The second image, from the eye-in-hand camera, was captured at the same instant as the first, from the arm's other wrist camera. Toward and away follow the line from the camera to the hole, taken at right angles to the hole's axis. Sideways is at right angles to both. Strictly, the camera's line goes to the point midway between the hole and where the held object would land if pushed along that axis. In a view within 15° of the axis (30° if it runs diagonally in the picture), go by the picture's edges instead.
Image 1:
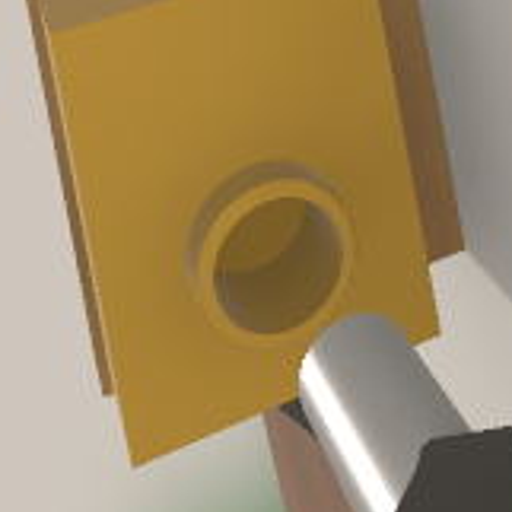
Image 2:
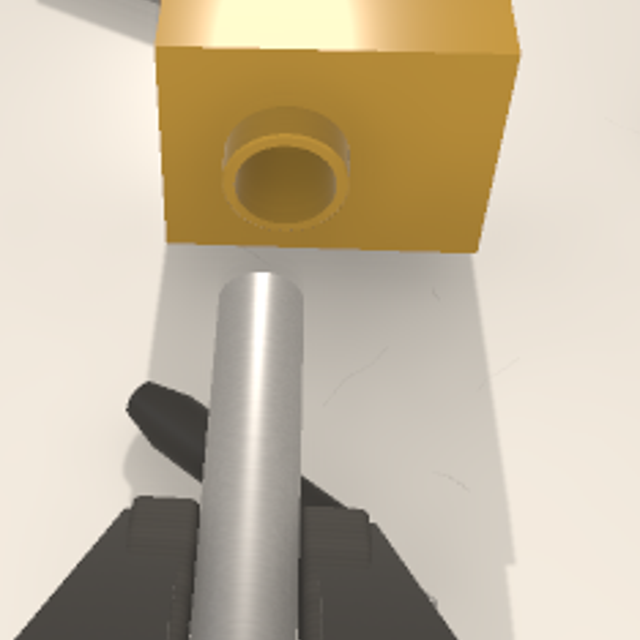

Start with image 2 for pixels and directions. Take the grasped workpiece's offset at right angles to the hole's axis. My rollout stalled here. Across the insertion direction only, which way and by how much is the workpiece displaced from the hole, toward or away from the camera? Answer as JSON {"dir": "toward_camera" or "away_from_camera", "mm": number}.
{"dir": "away_from_camera", "mm": 2.2}
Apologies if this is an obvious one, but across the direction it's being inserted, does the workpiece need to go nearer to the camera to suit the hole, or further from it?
nearer
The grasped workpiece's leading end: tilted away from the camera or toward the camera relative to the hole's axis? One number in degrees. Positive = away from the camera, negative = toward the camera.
0
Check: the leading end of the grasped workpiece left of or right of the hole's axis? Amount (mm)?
Left, 2.8 mm
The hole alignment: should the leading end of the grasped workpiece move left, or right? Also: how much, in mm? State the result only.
Right, 2.8 mm
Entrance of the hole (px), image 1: [279, 265]
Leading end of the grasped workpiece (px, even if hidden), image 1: [352, 367]
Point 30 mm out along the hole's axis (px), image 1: [352, 393]
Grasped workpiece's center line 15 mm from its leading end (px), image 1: [398, 446]
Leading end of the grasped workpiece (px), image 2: [261, 295]
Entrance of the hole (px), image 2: [285, 186]
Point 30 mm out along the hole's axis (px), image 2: [280, 333]
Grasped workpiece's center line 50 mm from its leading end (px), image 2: [244, 615]
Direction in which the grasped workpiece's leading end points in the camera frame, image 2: [0.07, -0.76, 0.65]
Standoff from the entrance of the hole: 21.0 mm
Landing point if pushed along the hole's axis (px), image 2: [266, 196]
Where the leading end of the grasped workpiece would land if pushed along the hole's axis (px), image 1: [301, 281]
